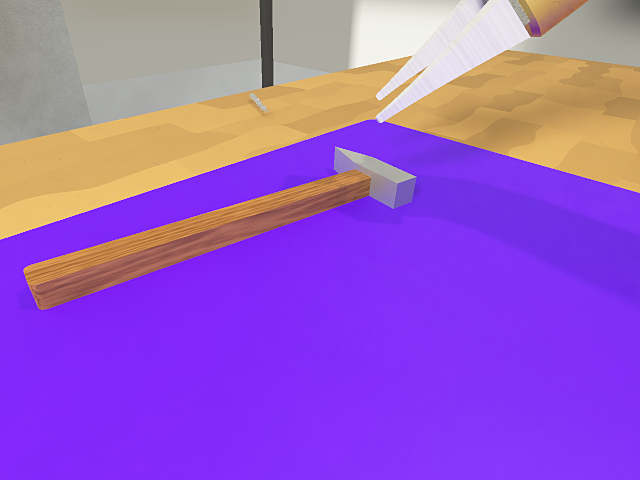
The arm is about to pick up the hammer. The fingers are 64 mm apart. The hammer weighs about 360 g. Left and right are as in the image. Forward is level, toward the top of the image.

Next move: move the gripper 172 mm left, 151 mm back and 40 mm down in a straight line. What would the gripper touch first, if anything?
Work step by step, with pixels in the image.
Path of the gripper's tip: [377, 108] to [87, 244]
Height above the table: 72 mm to 32 mm
Nothing is in the way.
Answer: Nothing
